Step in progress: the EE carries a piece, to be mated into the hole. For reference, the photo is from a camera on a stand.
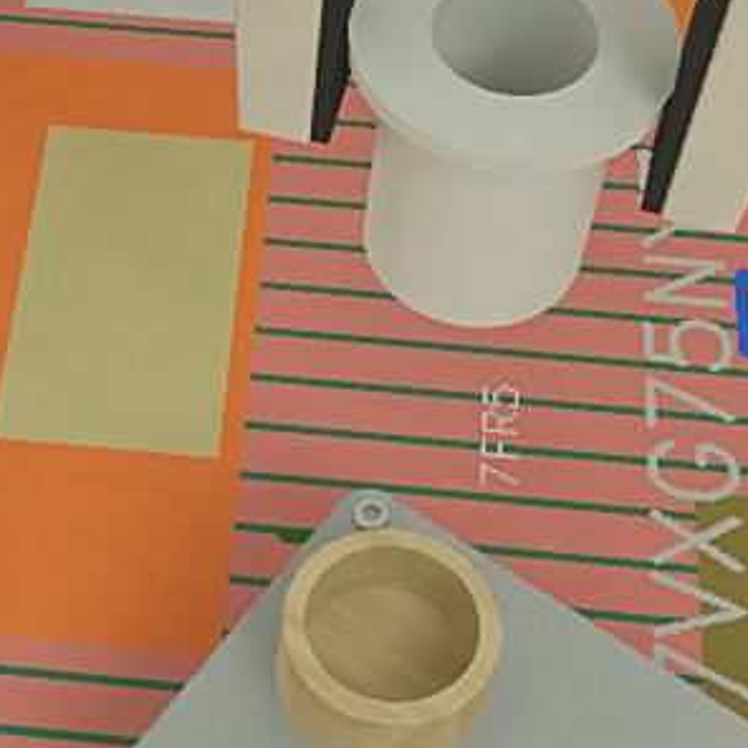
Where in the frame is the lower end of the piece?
(472, 239)
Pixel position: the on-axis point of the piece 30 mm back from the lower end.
(514, 35)
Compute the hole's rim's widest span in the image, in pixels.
178 px
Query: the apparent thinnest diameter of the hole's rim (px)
154 px
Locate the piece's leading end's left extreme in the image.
(365, 219)
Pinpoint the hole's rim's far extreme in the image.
(407, 547)
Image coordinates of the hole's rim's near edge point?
(376, 699)
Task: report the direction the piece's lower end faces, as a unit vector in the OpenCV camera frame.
[0.00, 0.55, 0.83]
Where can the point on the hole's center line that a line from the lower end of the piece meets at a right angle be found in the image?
(467, 257)
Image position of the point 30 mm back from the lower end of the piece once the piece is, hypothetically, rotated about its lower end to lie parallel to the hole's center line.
(514, 35)
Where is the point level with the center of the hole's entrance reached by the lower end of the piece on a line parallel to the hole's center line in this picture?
(396, 606)
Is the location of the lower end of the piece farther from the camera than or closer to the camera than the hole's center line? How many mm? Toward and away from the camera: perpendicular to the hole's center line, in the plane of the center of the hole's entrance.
farther, 2.5 mm
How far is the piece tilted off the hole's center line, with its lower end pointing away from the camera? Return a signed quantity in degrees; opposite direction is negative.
0
